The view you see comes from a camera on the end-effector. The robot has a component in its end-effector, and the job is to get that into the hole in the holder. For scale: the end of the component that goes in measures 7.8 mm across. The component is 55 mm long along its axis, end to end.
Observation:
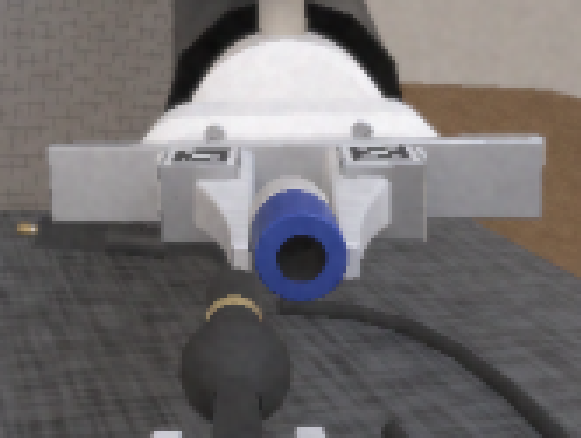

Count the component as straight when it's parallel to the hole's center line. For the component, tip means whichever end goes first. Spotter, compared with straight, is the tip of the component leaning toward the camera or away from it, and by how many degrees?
Toward the camera, 8.1°
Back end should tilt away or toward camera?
toward
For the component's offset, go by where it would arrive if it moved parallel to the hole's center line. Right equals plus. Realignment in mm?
11.1 mm
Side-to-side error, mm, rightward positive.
-11.1 mm
